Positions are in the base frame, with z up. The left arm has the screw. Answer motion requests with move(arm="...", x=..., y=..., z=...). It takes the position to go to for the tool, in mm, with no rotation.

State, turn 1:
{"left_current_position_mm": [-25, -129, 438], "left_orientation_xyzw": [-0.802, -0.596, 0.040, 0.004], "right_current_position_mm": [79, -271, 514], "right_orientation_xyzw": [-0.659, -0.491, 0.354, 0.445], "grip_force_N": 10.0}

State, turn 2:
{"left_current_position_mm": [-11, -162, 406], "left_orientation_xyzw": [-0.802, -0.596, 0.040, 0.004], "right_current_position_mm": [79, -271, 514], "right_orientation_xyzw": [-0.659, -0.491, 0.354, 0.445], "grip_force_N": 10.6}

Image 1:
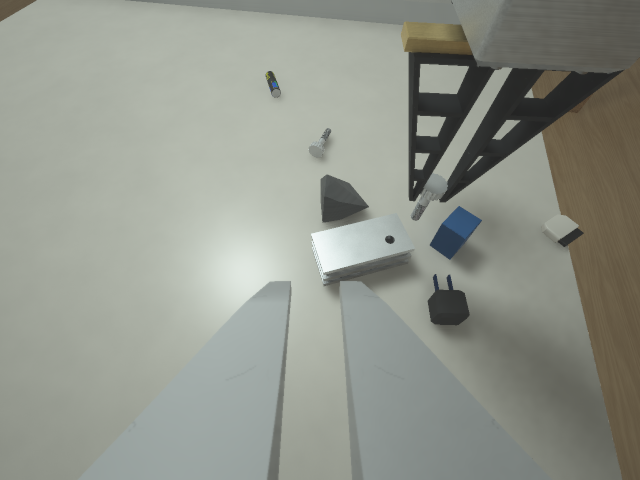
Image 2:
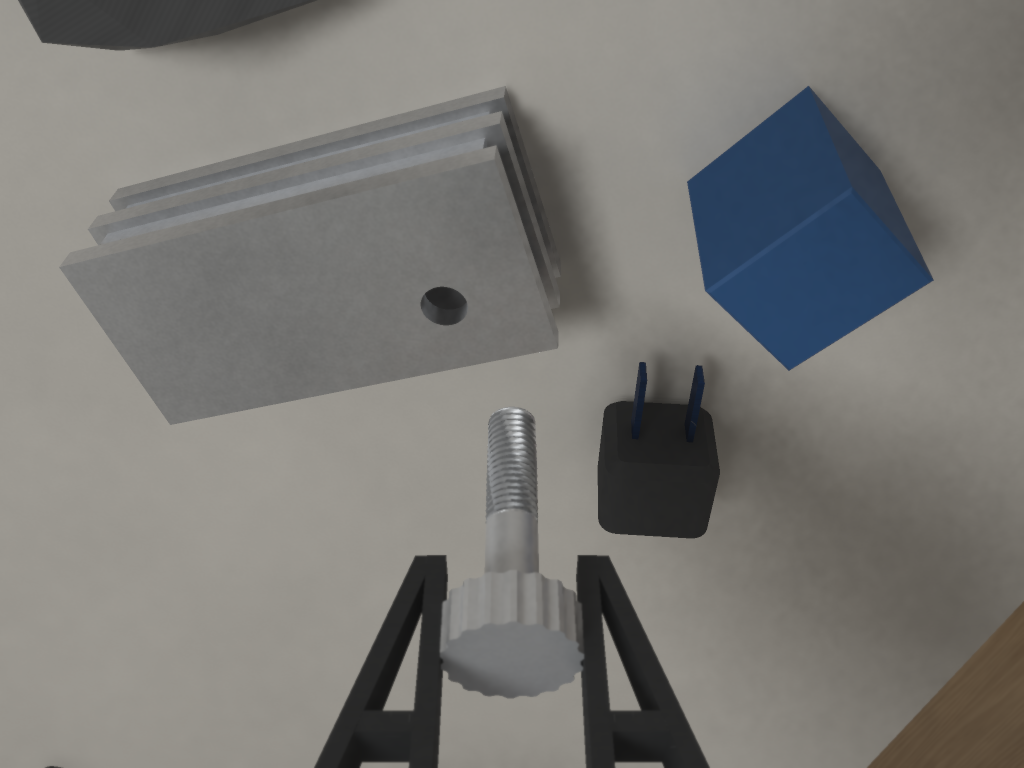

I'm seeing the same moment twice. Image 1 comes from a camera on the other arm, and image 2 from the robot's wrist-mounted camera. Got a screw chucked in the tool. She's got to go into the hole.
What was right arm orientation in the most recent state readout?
[-0.659, -0.491, 0.354, 0.445]
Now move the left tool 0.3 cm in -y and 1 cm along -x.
move(arm="left", x=-21, y=-165, z=406)
